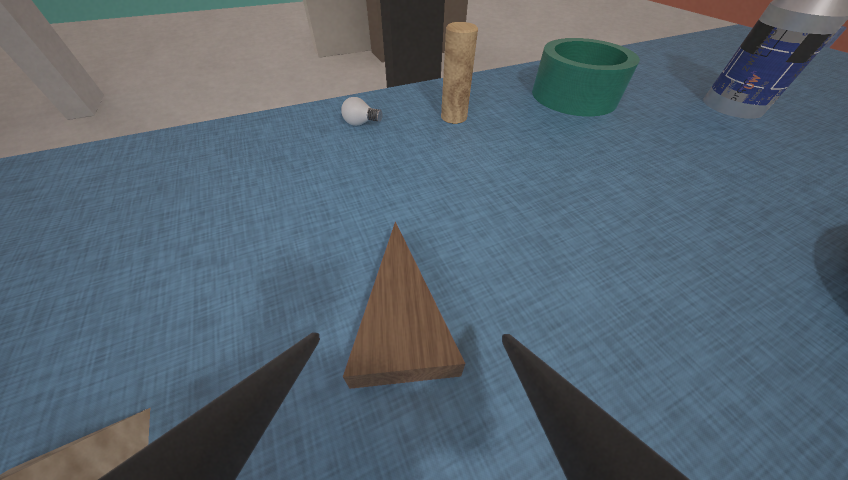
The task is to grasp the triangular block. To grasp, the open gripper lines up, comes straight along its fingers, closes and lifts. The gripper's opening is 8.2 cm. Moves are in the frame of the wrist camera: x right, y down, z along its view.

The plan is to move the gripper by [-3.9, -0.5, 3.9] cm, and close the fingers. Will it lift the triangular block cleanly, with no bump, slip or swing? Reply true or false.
false

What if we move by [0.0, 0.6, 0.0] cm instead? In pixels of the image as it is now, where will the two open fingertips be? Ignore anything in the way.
[319, 350] and [501, 351]

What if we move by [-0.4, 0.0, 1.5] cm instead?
[322, 327] and [486, 328]
